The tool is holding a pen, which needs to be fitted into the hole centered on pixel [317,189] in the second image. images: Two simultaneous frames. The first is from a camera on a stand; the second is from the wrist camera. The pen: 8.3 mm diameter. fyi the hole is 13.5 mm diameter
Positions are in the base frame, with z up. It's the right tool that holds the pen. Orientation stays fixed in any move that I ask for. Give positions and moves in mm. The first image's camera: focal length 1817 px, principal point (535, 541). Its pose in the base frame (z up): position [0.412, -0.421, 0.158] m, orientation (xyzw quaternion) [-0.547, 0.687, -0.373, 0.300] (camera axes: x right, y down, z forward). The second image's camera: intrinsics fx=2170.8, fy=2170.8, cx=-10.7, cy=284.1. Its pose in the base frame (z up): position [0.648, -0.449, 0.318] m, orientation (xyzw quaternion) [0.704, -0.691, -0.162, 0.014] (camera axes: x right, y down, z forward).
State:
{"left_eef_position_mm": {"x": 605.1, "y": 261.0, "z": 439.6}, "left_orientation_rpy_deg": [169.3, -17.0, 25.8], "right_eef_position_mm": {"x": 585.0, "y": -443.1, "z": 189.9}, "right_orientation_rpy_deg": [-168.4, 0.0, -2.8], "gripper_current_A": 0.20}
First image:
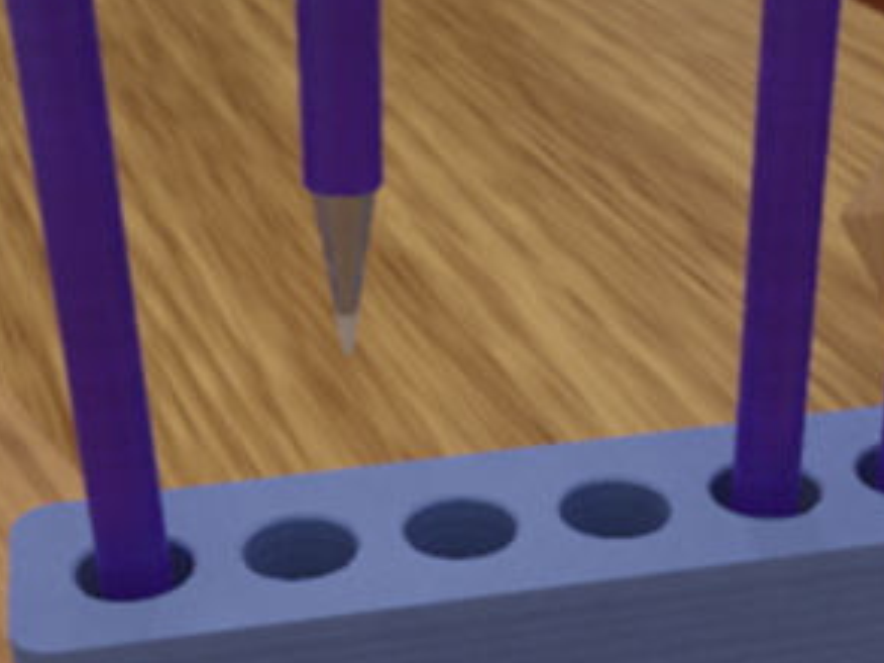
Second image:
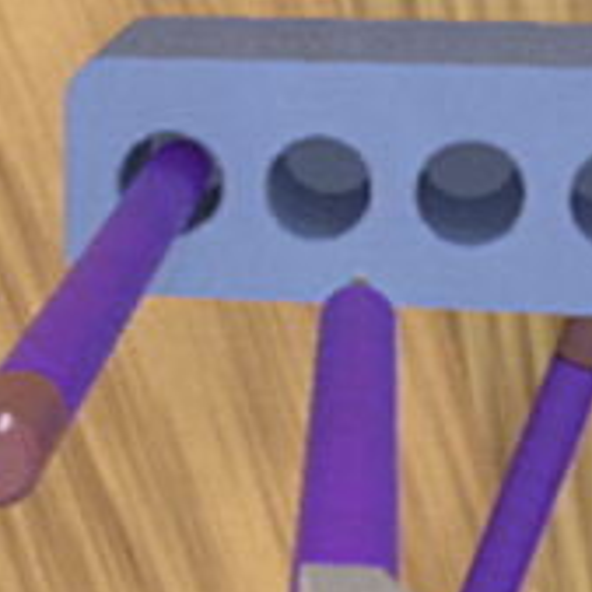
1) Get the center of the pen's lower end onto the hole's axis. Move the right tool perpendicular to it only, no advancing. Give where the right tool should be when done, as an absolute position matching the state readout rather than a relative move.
{"x": 589.5, "y": -436.5, "z": 189.9}

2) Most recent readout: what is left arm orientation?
[169.3, -17.0, 25.8]

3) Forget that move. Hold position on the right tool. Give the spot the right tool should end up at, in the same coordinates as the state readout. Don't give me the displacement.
{"x": 585.0, "y": -443.1, "z": 189.9}
